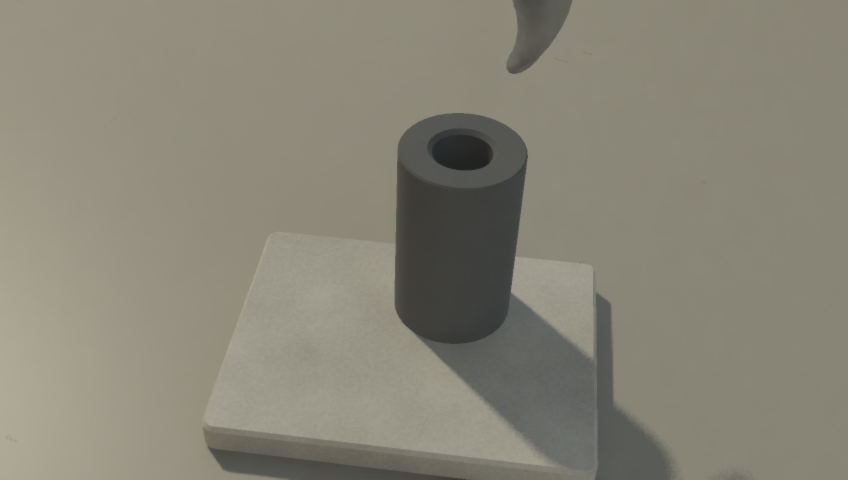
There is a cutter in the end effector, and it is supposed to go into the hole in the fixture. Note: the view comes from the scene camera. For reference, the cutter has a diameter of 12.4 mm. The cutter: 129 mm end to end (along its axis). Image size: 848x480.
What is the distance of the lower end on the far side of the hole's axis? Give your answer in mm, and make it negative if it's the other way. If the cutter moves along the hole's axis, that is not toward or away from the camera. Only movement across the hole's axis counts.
11

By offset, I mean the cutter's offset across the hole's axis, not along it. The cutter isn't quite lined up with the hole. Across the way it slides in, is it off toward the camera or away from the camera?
away

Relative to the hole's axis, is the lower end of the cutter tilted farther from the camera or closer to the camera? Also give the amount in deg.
Farther, 24.4°

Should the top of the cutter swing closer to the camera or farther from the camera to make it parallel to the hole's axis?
Farther

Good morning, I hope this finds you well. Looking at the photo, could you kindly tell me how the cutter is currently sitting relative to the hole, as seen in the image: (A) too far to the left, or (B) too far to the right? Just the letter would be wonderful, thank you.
B

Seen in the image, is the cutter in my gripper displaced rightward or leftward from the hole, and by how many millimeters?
Rightward, 11 mm
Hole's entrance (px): (462, 148)
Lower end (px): (526, 53)
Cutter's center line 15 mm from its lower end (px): (537, 9)
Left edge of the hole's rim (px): (432, 146)
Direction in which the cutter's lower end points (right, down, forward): [-0.05, 0.41, 0.91]
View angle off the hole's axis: 54.0°
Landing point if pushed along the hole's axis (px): (518, 123)
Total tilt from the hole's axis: 24.6°
